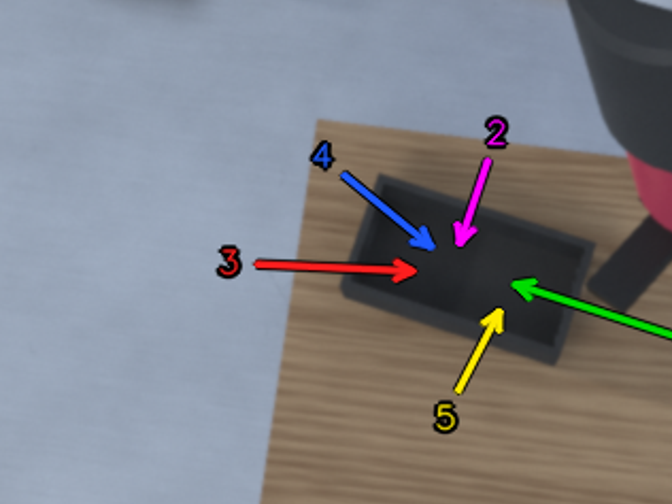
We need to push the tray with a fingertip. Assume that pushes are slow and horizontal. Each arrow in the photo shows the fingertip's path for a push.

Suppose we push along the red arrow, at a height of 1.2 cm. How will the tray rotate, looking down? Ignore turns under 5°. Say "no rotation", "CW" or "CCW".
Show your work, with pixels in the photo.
The push goes from [257, 264] to [412, 271].
In the photo, it goes mostly right.
The center of mass is at [467, 272].
The push's line passes through the center of mass.
Pushing right, through the center of mass, slides it with almost no turn.
Answer: no rotation
